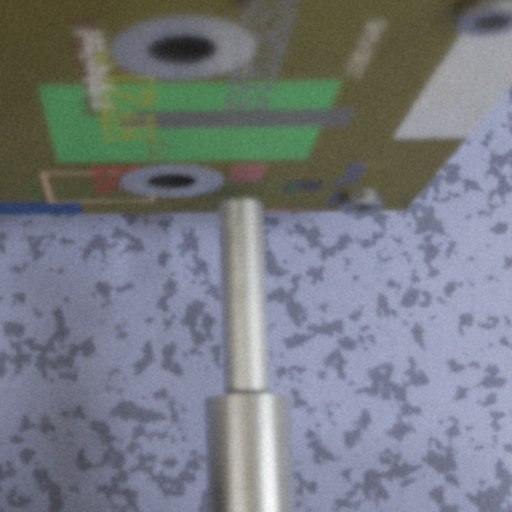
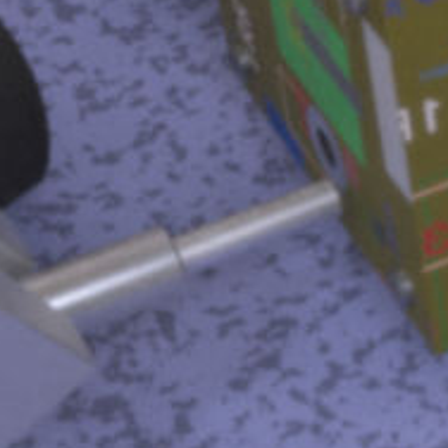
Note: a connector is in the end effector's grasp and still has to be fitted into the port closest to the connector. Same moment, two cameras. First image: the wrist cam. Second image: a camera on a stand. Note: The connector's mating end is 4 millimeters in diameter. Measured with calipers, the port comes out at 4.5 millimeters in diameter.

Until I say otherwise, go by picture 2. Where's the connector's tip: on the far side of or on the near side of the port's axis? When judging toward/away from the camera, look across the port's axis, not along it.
near side
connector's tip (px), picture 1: [240, 199]
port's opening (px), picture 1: [171, 181]
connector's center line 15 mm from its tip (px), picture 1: [246, 363]
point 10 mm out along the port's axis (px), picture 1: [173, 288]
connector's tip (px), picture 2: [339, 194]
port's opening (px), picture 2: [326, 147]
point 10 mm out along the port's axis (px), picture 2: [235, 182]
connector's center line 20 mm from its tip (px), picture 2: [152, 267]
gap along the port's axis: 1.6 mm
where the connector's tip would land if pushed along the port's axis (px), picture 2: [353, 188]
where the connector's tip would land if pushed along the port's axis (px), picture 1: [239, 183]
